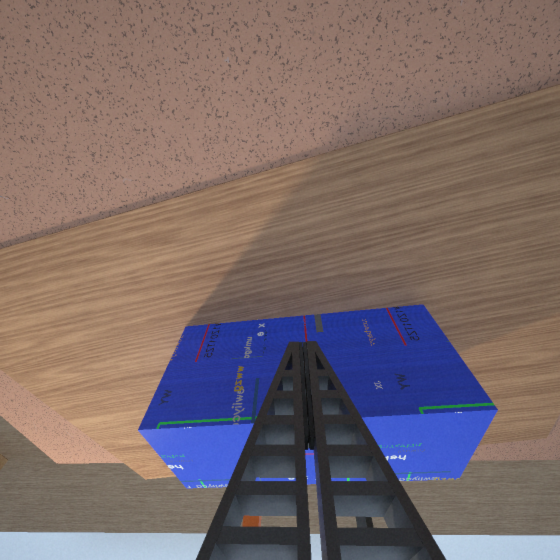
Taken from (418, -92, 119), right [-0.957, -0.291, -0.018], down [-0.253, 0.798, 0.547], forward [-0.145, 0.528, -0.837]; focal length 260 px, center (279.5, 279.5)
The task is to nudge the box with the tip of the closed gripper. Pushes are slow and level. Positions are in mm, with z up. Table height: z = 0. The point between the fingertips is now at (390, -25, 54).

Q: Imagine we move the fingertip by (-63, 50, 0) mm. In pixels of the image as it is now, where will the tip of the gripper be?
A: (388, 442)

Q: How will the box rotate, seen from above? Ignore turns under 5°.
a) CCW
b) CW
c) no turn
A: b

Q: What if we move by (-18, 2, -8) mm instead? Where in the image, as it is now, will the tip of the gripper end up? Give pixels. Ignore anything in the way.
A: (342, 347)

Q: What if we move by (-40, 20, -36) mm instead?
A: (356, 336)

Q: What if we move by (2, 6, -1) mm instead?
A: (291, 357)
